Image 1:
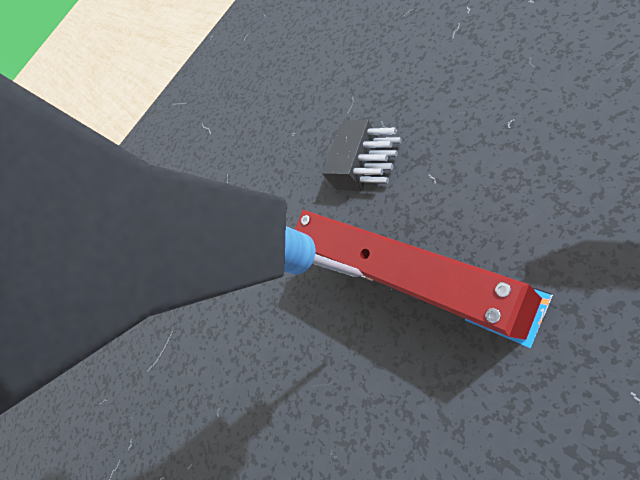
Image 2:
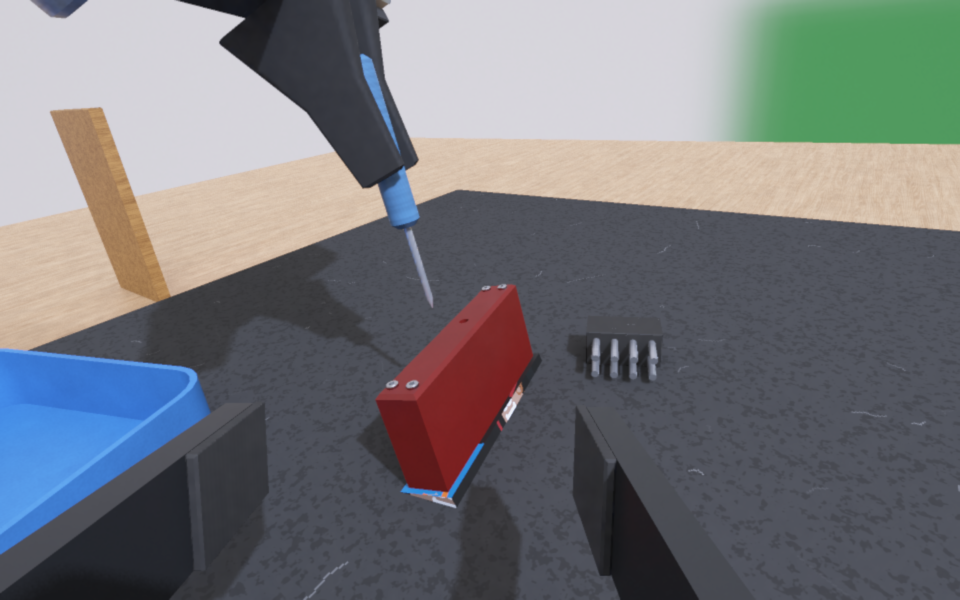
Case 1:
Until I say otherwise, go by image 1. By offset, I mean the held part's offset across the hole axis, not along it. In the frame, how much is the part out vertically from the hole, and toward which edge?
7.2 mm, toward the bottom edge
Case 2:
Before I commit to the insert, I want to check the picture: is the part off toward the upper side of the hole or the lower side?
It's off toward the lower side in the picture.
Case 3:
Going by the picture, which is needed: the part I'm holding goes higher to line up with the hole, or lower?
higher
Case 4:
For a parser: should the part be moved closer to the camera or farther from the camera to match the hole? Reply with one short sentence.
It should be moved farther from the camera.
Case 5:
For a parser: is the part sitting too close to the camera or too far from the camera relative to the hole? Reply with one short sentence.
It is too close to the camera.
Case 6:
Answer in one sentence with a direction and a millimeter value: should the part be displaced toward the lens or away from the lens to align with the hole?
It should be displaced 7.9 mm away from the lens.
